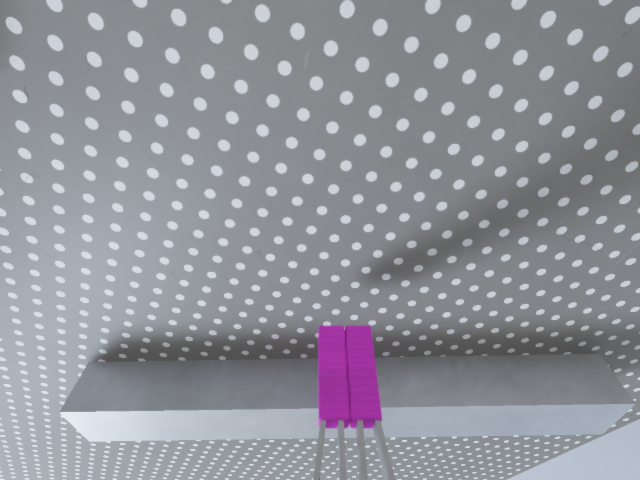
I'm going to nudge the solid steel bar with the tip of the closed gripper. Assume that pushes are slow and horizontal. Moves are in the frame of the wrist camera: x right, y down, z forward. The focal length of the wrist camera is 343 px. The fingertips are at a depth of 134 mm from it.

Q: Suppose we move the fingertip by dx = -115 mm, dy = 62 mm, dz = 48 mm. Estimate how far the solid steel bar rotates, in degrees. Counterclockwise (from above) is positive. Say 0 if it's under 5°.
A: 12

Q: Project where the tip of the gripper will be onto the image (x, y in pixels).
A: (122, 423)

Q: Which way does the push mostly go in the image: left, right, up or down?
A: left

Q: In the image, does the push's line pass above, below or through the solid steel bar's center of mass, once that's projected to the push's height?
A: Above it
